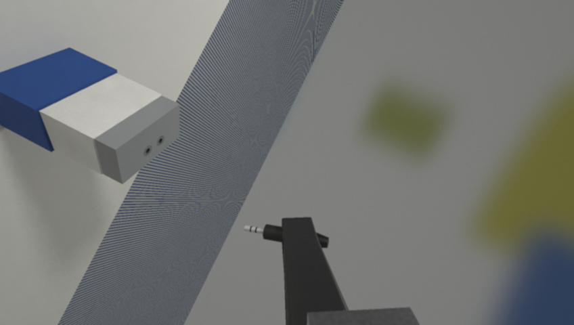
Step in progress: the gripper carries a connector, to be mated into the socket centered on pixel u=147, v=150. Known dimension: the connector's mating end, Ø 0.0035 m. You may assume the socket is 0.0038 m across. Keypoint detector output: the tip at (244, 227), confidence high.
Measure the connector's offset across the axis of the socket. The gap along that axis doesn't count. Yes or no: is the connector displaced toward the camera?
Yes

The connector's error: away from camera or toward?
Toward the camera.

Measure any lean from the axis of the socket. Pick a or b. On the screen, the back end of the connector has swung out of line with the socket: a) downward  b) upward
b

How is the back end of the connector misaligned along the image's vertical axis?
Tilted up

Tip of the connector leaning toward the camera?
No

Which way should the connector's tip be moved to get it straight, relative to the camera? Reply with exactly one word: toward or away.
toward
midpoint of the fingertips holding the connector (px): (296, 231)
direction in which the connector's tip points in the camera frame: [-0.95, -0.10, 0.29]
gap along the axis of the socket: 84.5 mm
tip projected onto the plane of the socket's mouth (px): (131, 169)
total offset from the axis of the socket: 16.4 mm
